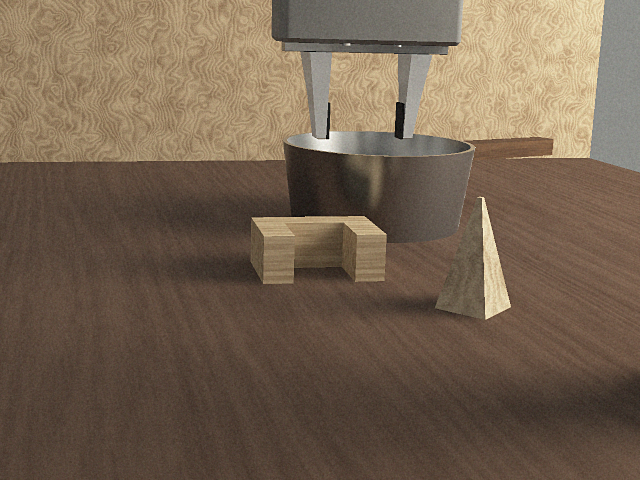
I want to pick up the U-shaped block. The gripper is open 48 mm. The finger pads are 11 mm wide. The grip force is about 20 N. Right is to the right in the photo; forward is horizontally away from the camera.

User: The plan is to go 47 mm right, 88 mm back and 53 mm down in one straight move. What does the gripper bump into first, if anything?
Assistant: The pyramid
